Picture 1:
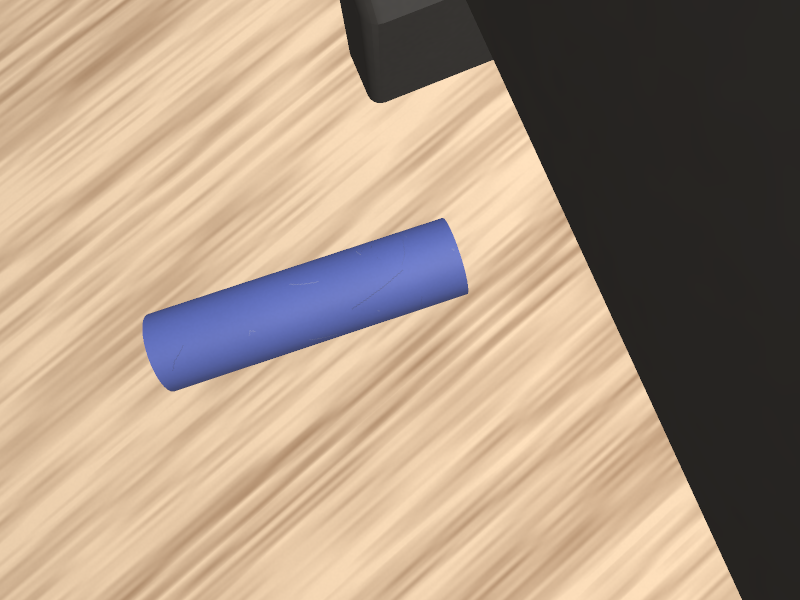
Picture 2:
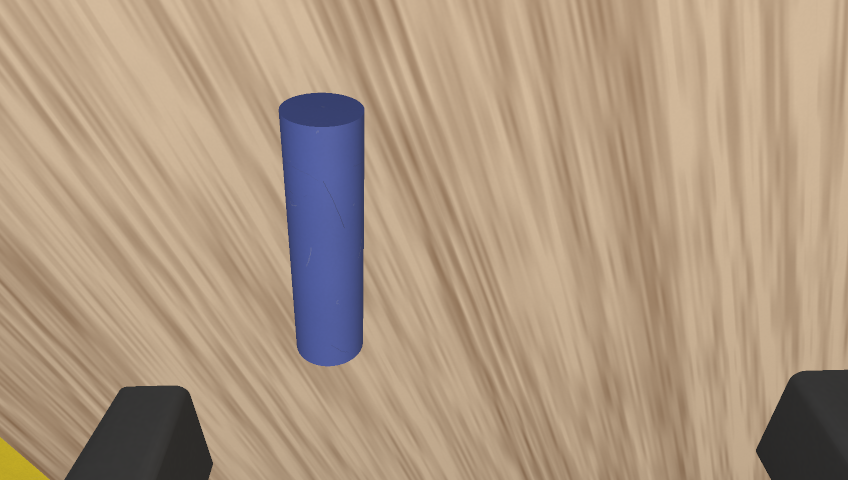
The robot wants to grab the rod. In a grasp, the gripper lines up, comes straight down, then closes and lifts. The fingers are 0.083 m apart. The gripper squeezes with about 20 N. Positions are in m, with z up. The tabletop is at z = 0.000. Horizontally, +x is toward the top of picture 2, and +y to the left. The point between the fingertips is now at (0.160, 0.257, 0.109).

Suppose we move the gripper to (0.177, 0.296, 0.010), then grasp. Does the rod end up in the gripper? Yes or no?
No

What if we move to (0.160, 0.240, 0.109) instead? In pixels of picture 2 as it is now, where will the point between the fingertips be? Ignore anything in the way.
(603, 420)

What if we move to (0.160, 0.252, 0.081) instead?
(499, 297)
